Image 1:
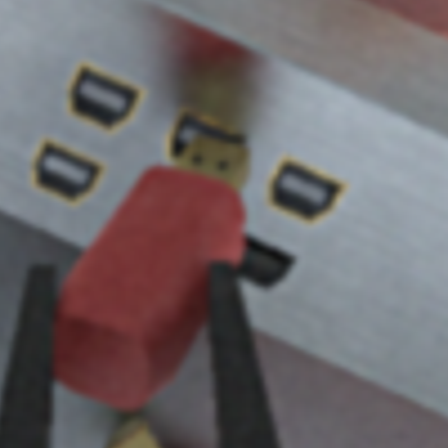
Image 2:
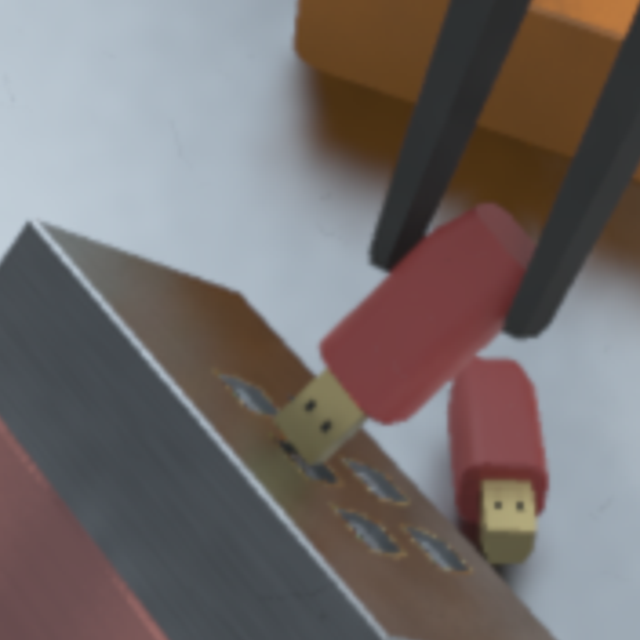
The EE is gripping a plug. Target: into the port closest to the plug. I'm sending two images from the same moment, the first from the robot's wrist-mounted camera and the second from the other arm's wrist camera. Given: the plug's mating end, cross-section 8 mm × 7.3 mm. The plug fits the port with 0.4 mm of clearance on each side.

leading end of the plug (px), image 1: [222, 163]
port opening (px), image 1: [201, 145]
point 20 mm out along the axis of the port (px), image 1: [178, 249]
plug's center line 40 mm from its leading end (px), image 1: [102, 356]
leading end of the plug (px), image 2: [302, 440]
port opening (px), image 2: [309, 463]
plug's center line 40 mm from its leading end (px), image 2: [507, 243]
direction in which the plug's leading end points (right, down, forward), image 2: [-0.68, 0.67, 0.30]
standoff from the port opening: 1.3 mm
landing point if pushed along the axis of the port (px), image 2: [297, 447]
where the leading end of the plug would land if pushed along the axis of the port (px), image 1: [224, 157]
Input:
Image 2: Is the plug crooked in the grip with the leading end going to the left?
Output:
yes
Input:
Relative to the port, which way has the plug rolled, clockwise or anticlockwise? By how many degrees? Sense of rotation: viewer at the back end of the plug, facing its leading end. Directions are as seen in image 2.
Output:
anticlockwise, 22°
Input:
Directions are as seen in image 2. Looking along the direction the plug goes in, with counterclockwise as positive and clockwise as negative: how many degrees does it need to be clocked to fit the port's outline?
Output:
-22°
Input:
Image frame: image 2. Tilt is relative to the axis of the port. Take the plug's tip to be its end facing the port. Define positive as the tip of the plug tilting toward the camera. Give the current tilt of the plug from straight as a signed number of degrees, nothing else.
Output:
-9
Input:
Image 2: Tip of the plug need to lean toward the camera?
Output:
Yes
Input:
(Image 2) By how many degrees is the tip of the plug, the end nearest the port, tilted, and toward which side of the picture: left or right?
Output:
10° to the left
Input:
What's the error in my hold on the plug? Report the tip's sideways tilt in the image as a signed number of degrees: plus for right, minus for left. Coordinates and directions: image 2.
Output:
-10°
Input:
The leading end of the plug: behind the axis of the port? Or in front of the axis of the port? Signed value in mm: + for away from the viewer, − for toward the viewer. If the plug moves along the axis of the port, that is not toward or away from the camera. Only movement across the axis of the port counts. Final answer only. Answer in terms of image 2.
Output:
+2.4
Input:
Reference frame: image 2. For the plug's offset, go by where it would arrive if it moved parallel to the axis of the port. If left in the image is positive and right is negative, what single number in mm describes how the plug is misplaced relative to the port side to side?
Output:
+2.5 mm
